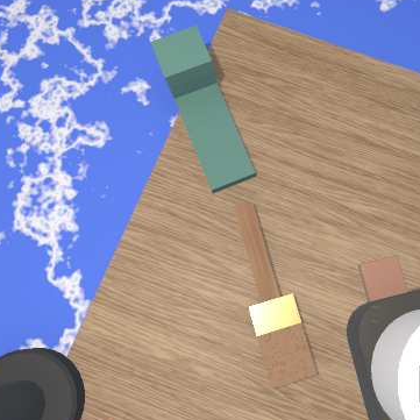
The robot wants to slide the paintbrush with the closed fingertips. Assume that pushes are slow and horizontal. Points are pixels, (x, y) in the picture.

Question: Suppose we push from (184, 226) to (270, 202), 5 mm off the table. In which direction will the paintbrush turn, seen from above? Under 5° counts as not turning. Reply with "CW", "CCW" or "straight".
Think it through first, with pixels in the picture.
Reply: In the picture, it goes mostly right.
The center of mass is at (271, 303).
The push's line passes above the center of mass.
Pushing right, above the center of mass, turns it clockwise.
Answer: CW
